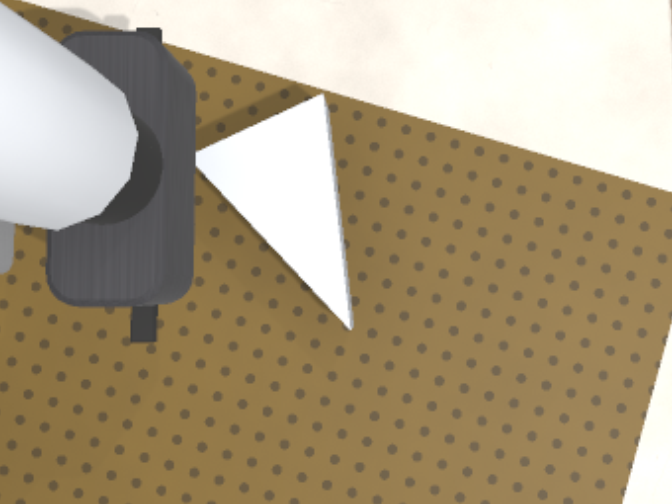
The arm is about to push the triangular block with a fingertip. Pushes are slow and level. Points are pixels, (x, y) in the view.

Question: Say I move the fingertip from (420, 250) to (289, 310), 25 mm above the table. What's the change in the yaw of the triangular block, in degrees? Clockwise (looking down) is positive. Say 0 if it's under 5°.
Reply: 36
